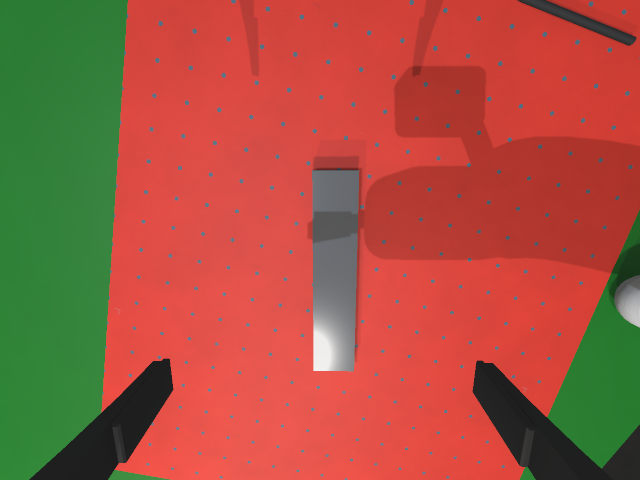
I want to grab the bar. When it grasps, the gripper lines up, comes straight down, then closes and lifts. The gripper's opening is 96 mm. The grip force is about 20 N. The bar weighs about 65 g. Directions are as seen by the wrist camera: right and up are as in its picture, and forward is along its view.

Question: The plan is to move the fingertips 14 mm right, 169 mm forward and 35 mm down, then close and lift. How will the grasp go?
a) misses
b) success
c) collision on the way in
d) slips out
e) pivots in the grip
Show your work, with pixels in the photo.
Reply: Open fingertips: (279, 334) and (396, 335)
Their height above the table: 7 mm
Way in: clear.
The fingers overlap it by 6 mm from their tips.
Width at the pads: 33 mm
Once gripped, the pads press on it head-on.
Weight: about 65 g
Center of mass: (334, 275), 52 mm horizontally from the middle of where it's gripped
The pads can hold that.
Answer: b
